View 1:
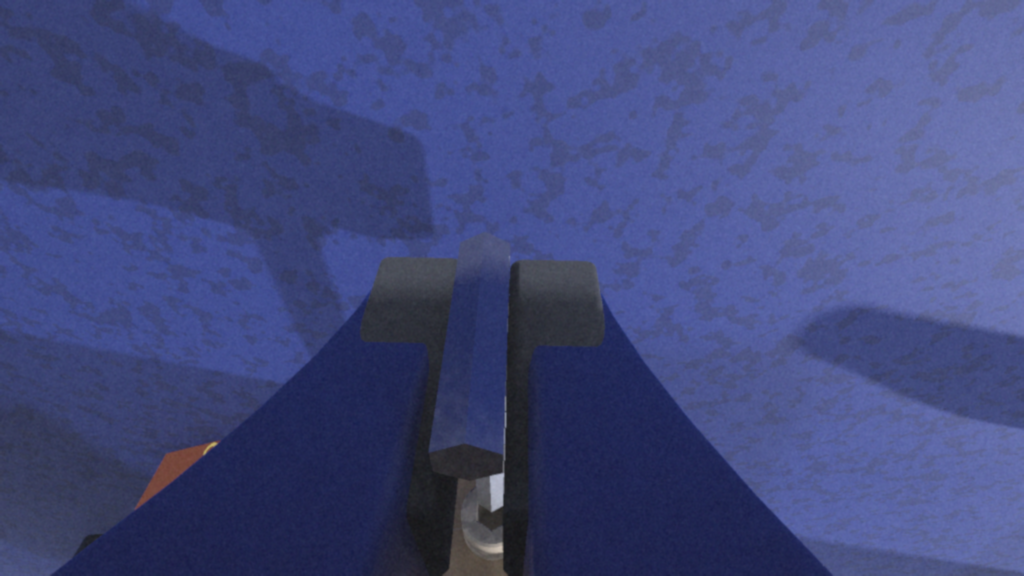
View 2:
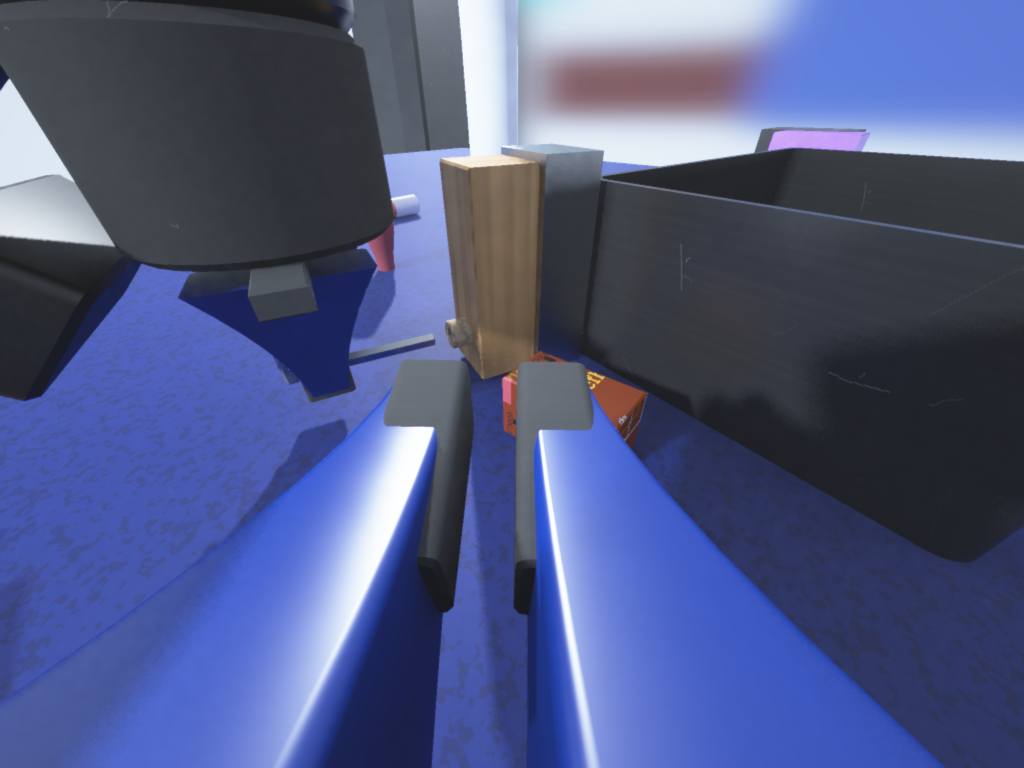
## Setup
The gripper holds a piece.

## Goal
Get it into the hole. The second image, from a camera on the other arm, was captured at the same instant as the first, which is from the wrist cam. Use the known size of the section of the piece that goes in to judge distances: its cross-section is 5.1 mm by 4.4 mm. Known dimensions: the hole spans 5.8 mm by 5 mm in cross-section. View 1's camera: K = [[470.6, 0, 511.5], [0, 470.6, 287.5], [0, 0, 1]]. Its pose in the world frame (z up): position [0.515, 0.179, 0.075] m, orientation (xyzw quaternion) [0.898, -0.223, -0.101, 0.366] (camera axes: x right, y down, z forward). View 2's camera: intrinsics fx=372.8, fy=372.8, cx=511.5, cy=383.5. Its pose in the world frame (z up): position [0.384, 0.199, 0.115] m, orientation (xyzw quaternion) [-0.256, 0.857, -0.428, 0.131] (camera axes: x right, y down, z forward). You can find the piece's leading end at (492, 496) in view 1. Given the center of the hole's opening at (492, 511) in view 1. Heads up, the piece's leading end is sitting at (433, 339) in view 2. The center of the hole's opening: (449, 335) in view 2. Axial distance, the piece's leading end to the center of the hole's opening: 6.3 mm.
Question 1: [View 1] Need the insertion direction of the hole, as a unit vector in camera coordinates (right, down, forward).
[-0.01, 0.71, 0.70]
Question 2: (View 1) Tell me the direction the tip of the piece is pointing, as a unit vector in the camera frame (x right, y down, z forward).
[-0.01, 0.71, 0.70]
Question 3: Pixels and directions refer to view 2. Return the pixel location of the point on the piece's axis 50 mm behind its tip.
(285, 375)
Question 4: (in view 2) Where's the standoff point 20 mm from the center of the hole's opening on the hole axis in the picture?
(397, 347)
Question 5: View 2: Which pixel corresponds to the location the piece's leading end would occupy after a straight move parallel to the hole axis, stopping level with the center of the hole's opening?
(449, 335)
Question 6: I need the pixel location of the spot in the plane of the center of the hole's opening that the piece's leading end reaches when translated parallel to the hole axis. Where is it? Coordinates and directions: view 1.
(493, 511)
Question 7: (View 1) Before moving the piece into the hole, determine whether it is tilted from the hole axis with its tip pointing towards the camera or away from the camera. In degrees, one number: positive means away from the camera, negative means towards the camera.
0
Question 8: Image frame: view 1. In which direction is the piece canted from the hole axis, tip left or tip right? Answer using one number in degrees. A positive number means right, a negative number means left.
0
